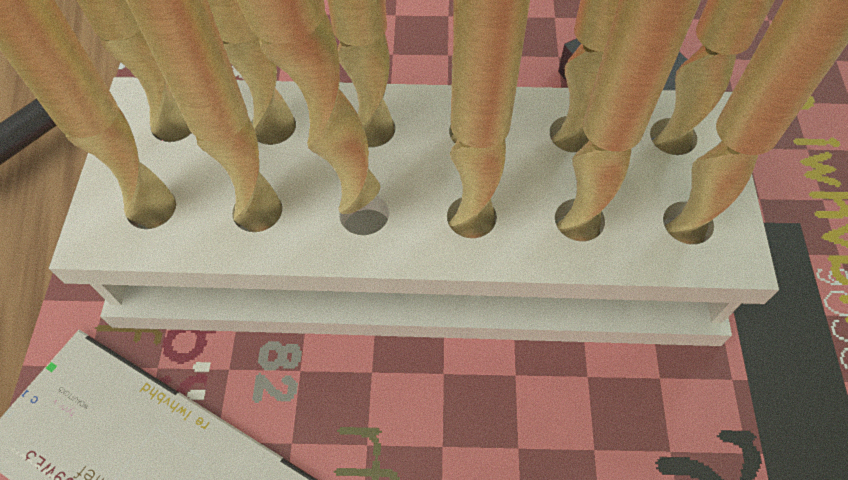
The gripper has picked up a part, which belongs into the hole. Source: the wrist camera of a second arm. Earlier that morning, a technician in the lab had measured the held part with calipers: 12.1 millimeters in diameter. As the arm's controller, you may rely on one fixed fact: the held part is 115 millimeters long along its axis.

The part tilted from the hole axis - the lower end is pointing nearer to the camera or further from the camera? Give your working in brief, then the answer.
Lower end at [359, 197]
50 mm back along its center line: [308, 69]
If it were straight, that would be at [332, 42]
The difference has a component of 20.7 px nearer to the camera
At about 4.19 px/mm, that's 20.7 / 4.19 = 4.9 mm
Its back end leans asin(4.9 / 50) = 6° that way, so its lower end points further from the camera
So: Further
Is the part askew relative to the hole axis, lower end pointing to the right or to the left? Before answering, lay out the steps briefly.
Lower end at [359, 197]
50 mm back along its center line: [308, 69]
If it were straight, that would be at [332, 42]
The difference has a component of 27.9 px to the left
At about 5.74 px/mm, that's 27.9 / 5.74 = 4.9 mm
Its back end leans asin(4.9 / 50) = 6° that way, so its lower end points to the right
So: Right
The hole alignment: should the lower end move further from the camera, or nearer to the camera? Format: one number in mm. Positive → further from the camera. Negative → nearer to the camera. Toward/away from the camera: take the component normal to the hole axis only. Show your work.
Lower end at [359, 197], hole at [364, 213]
Gap along the axis ≈ 6.0 mm
Pushed straight in, it lands at [361, 211]
Its miss has a component of 3.1 px further from the camera
Scale that way ≈ 3.41 px/mm
Offset = 3.1 / 3.41 = 0.9 mm
So: -0.9
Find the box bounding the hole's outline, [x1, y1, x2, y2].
[339, 192, 389, 235]
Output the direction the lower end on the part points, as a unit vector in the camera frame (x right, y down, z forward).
[0.08, 0.38, 0.92]
